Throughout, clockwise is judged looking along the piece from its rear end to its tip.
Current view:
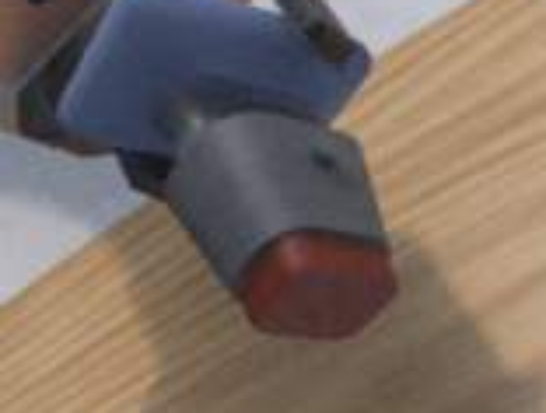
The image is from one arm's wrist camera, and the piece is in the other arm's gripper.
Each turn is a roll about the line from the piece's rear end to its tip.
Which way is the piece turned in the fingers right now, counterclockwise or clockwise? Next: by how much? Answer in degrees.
clockwise, 18 degrees
